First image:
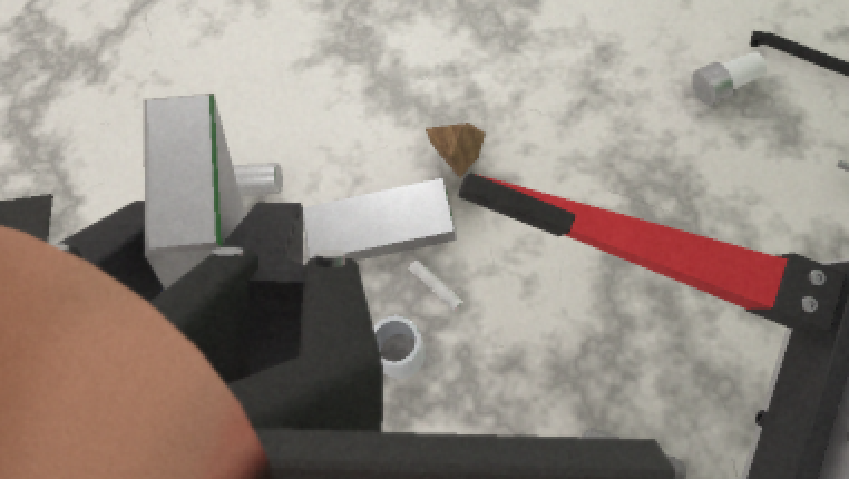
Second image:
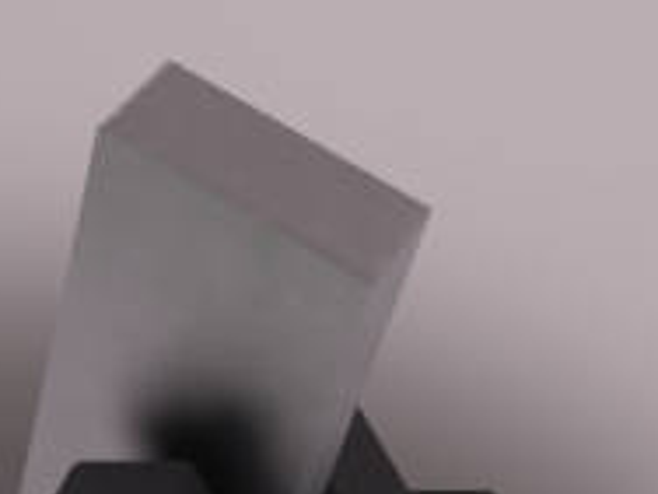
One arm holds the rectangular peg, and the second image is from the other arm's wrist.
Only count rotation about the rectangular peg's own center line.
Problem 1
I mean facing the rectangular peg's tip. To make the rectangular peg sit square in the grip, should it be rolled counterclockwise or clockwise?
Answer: Counterclockwise
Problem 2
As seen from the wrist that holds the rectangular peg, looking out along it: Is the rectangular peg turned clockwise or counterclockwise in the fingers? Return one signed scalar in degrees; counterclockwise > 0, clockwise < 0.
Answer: +8
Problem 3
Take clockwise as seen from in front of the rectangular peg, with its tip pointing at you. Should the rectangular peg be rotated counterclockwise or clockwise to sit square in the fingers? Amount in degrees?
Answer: Counterclockwise, 8°
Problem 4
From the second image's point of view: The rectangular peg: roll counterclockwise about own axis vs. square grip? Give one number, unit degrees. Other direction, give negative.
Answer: -8
